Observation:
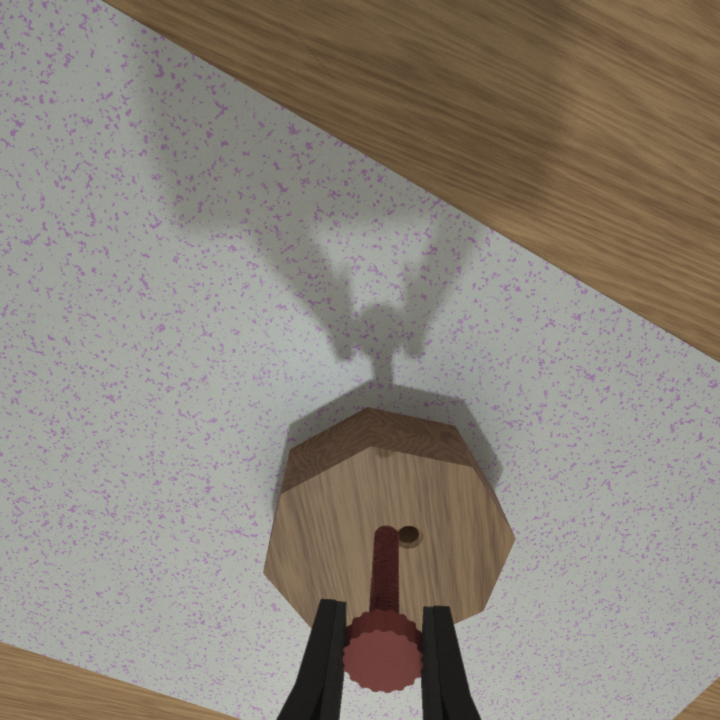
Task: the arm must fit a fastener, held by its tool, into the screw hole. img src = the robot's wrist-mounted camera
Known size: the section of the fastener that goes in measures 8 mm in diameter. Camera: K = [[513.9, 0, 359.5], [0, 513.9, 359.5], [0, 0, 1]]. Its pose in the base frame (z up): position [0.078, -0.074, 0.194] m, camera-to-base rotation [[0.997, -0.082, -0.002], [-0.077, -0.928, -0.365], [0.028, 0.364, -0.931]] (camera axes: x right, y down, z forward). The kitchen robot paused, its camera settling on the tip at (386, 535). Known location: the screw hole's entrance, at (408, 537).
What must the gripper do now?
Tilt the fastener's back end 5.1° to the right and 3.6° away from the viewer, pivoting on its tip. Shift the fastener 7.7 mm to the right and 29.0 mm away from the viewer. Then guide it straight in.
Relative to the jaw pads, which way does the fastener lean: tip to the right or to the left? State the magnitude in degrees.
0.0°
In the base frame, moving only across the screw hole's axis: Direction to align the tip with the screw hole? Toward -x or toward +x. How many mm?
+x, 9.6 mm
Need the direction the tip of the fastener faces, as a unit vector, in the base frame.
[0.09, -0.06, -0.99]
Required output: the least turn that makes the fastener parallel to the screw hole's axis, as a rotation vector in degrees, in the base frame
[3, 5, 0]
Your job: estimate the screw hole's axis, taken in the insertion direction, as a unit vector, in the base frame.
[0.00, 0.00, -1.00]
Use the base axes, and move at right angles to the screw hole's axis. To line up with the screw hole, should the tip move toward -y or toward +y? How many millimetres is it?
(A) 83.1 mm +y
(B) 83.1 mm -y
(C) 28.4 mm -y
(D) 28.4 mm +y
C
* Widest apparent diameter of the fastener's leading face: 24 px
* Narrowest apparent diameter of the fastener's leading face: 20 px
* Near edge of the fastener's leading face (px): (385, 525)
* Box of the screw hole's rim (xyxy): [398, 528, 419, 545]
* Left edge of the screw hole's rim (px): (398, 538)
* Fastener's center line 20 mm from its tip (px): (385, 580)
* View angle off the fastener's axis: 37.2°
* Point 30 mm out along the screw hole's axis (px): (419, 597)
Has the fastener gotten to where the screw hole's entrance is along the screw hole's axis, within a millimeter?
No
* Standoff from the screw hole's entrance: 31.3 mm
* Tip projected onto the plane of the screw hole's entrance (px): (380, 478)
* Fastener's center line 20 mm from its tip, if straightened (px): (391, 583)
